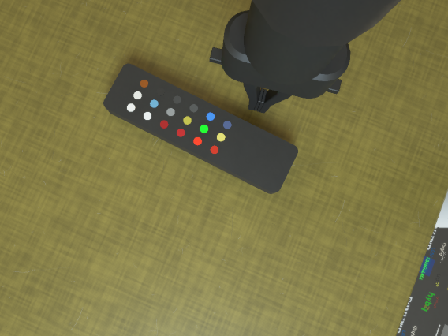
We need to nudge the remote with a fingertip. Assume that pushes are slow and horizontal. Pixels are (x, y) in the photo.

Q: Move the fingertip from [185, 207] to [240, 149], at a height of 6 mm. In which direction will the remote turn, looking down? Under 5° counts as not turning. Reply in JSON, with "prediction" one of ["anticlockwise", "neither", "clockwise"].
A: {"prediction": "anticlockwise"}
